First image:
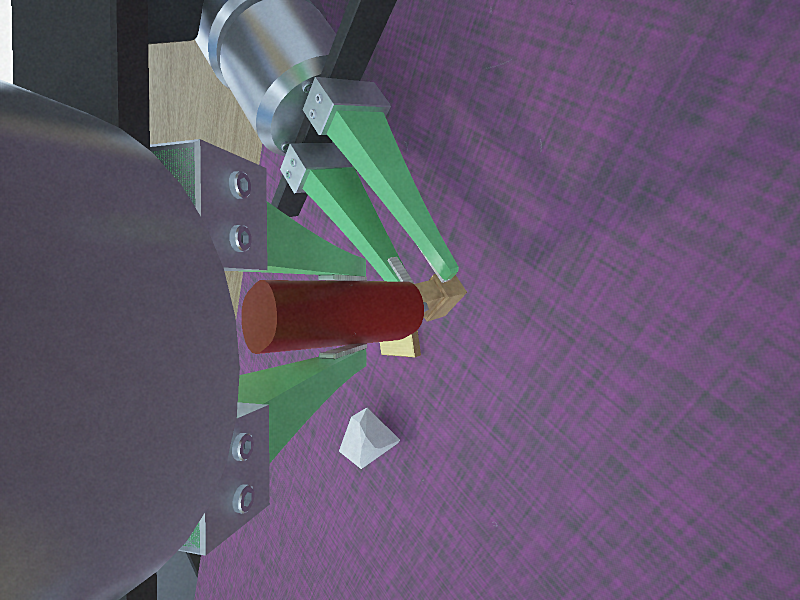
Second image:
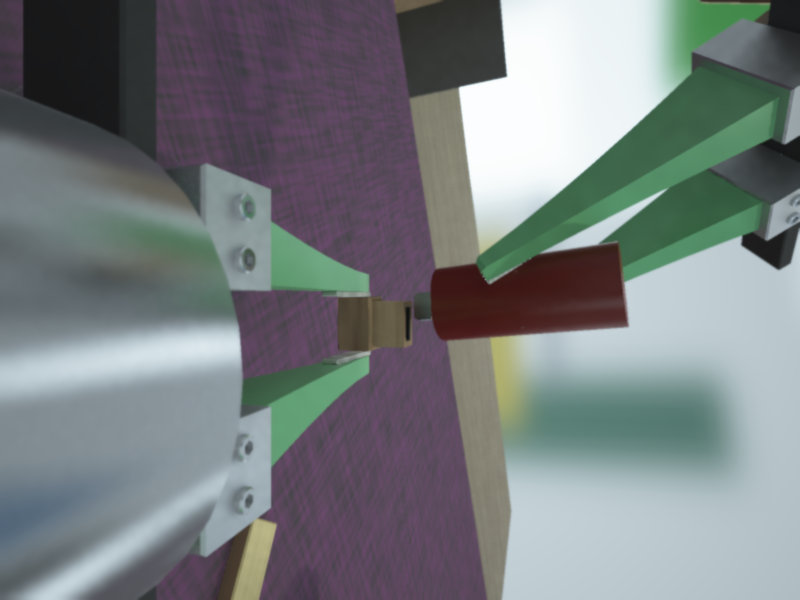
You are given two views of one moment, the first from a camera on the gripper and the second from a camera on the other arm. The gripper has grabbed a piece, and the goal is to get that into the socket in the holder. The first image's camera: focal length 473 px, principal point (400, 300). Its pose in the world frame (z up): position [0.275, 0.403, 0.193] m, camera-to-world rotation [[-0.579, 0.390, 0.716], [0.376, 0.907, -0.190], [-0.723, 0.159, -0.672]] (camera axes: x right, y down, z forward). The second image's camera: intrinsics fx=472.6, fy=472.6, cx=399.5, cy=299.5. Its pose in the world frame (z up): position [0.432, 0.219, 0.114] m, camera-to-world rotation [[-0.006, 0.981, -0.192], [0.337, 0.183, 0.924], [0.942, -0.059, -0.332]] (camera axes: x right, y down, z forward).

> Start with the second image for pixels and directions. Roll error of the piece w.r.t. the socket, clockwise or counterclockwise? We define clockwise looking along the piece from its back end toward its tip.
clockwise
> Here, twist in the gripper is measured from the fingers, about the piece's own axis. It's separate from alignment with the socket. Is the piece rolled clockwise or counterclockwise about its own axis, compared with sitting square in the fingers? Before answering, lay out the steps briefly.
Across its tip, its midline runs from (415, 296) to (415, 318)
Square in the fingers, that would run from (417, 298) to (413, 316)
So it's rolled about 24° counterclockwise
So: counterclockwise
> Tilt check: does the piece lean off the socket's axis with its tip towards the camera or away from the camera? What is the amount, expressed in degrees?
8° away
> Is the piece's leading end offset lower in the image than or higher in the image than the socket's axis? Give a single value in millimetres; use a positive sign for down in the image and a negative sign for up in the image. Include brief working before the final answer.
Tip at (415, 307), socket at (408, 323)
Gap along the axis ≈ 0.7 mm
Pushed straight in, it lands at (413, 307)
Its miss has a component of 16.2 px up in the image
Scale that way ≈ 2.89 px/mm
Offset = 16.2 / 2.89 = 5.6 mm
So: -5.6
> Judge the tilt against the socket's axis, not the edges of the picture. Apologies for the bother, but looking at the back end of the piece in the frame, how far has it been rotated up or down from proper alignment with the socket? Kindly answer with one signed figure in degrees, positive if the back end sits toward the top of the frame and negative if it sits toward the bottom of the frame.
+6°
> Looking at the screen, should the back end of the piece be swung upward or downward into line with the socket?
downward
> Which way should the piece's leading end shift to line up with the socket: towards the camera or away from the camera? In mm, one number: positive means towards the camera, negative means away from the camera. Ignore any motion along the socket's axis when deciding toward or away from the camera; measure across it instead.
5.8
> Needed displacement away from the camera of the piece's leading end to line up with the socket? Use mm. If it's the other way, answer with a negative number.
-5.8
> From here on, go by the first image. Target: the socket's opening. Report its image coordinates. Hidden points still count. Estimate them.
(408, 304)
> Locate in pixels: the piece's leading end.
(421, 310)
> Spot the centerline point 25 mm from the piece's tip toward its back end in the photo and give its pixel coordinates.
(370, 312)
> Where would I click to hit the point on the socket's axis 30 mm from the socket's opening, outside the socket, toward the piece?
(347, 321)
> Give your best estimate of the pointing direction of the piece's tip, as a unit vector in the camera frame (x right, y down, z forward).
[0.76, -0.02, 0.65]
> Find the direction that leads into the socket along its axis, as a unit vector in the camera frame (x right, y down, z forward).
[0.75, -0.20, 0.63]
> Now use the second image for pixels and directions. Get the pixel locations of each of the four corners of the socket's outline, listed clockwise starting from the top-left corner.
(405, 308), (409, 307), (410, 338), (406, 340)
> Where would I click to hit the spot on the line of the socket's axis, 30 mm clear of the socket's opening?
(497, 325)
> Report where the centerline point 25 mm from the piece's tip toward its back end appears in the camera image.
(483, 299)
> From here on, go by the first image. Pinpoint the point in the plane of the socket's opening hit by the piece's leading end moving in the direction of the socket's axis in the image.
(422, 309)
